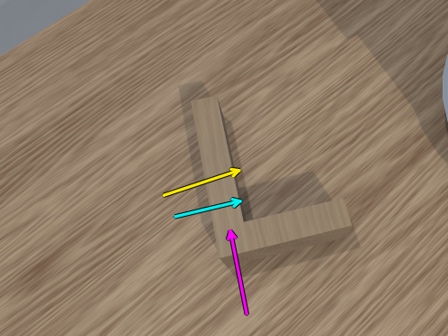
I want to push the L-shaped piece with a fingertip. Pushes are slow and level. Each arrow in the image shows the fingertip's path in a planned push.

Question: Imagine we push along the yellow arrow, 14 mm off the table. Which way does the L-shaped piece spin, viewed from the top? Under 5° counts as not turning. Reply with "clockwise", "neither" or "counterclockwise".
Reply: clockwise
